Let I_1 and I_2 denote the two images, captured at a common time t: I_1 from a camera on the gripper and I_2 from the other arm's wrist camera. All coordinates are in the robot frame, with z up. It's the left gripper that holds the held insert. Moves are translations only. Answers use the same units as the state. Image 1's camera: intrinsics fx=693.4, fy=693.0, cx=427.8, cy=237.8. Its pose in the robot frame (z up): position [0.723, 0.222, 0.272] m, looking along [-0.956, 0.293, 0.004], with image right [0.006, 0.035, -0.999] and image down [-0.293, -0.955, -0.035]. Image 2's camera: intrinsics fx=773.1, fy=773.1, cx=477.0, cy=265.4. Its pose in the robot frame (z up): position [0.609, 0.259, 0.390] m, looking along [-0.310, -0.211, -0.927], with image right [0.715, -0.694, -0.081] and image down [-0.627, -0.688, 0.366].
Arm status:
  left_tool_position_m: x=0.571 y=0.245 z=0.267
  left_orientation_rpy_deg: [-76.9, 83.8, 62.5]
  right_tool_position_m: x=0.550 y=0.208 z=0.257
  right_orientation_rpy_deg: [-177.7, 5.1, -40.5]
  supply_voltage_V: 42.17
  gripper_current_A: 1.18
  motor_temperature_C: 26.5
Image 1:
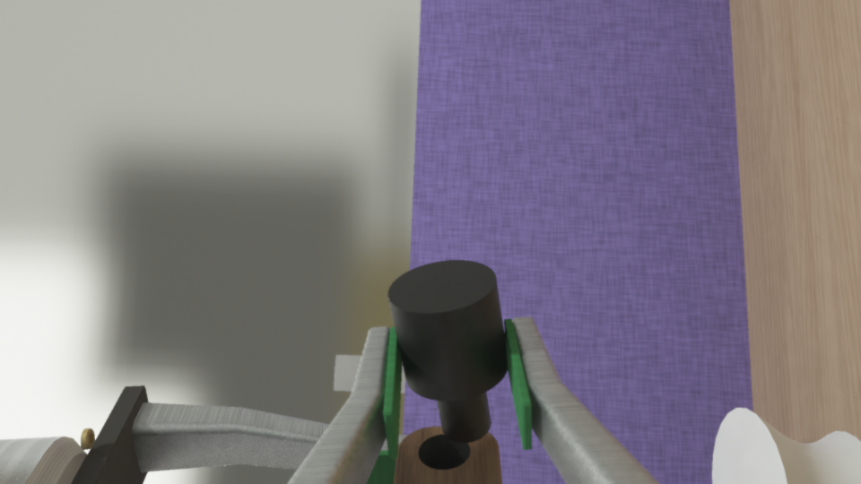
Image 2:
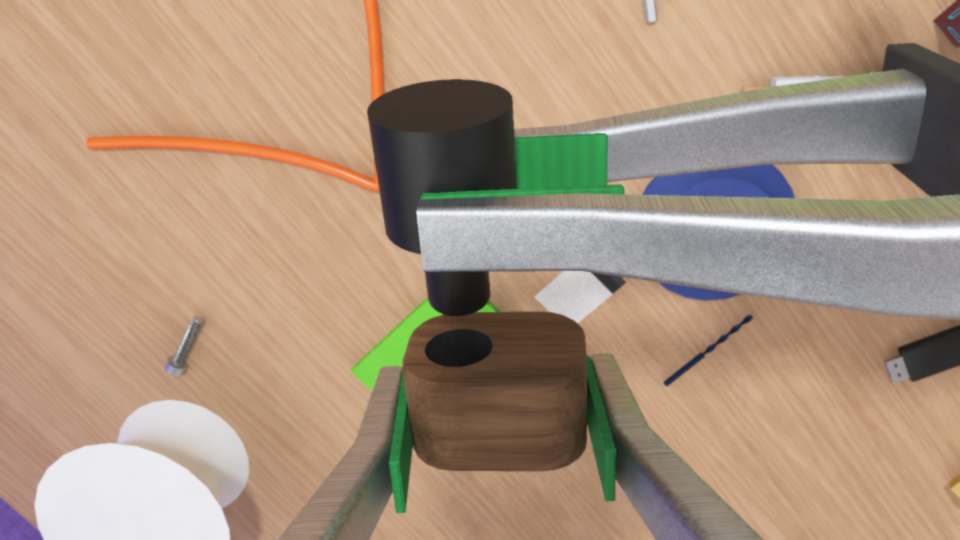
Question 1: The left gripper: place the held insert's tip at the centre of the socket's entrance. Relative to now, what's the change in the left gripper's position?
x=-0.005 y=-0.005 z=0.005
